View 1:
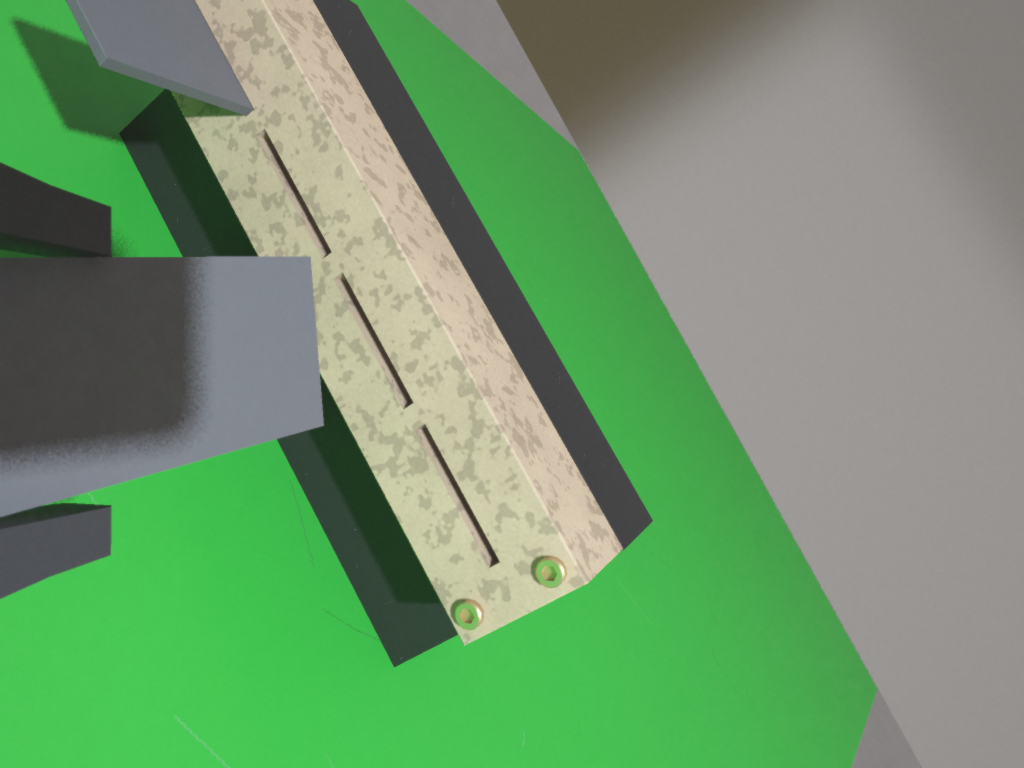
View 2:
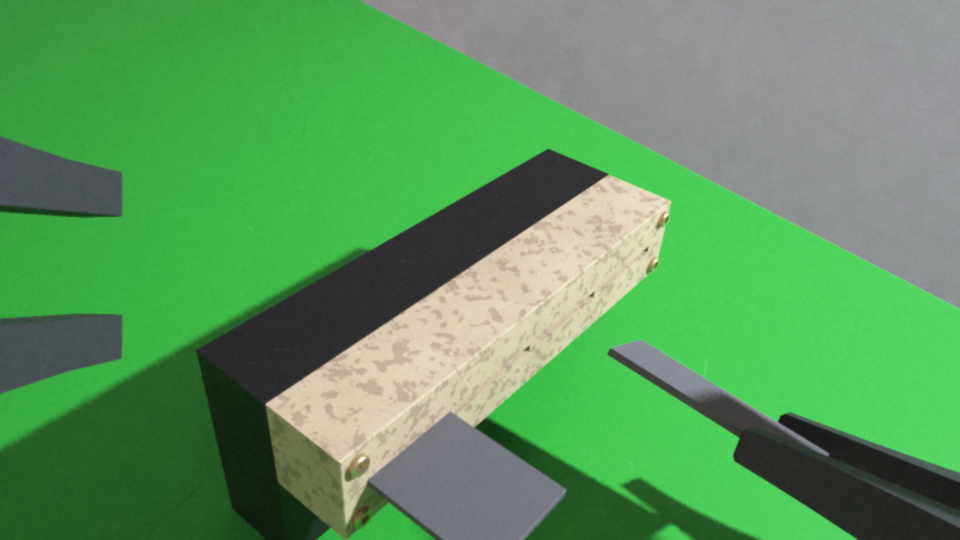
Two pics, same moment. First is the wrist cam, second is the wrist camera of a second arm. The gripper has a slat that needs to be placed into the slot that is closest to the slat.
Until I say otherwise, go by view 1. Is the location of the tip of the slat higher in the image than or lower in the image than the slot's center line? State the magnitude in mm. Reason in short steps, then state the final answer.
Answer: Tip at (312, 342), slot at (372, 340)
Gap along the axis ≈ 22.7 mm
Pushed straight in, it lands at (373, 339)
Its miss has a component of 0.5 px toward the top of the picture
Scale that way ≈ 4.53 px/mm
Offset = 0.5 / 4.53 = 0.1 mm
Final answer: 0.1 mm higher
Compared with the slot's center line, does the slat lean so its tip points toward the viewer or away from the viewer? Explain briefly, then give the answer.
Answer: If it were straight, the slat would be seen about 35° from end-on
It's seen about 40° from end-on
Its back end leans 40 - 35 = 5° away from the viewer, so its tip points toward the viewer
Final answer: toward
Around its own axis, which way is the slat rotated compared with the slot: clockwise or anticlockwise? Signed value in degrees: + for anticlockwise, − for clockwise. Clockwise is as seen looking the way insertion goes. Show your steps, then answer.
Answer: Across its tip, its midline runs from (306, 256) to (319, 425)
Matched to the slot, that would run from (273, 270) to (353, 415)
So it's rolled about 30° clockwise
Final answer: -30
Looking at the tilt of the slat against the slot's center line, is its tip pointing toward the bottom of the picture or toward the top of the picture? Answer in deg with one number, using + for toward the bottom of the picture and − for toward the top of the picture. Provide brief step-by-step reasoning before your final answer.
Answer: Tip at (312, 342)
50 mm back along its center line: (88, 374)
If it were straight, that would be at (105, 349)
The difference has a component of 23.6 px toward the bottom of the picture
At about 7.01 px/mm, that's 23.6 / 7.01 = 3.4 mm
Its back end leans asin(3.4 / 50) = 4° that way, so its tip points toward the top of the picture
Final answer: -4
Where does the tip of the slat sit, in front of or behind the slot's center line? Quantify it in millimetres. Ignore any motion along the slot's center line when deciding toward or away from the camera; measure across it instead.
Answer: 0.2 mm in front
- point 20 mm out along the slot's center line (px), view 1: (320, 342)
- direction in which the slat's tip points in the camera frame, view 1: [0.44, -0.14, 0.89]
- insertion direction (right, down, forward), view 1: [0.37, -0.07, 0.93]
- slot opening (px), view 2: (567, 316)
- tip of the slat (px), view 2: (624, 346)
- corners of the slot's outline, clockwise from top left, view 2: (539, 336), (594, 290), (593, 297), (538, 343)
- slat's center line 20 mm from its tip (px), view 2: (677, 378)
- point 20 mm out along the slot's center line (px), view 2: (617, 342)
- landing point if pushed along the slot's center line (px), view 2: (567, 315)
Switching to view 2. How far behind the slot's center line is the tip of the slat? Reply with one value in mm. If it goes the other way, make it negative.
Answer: -0.1
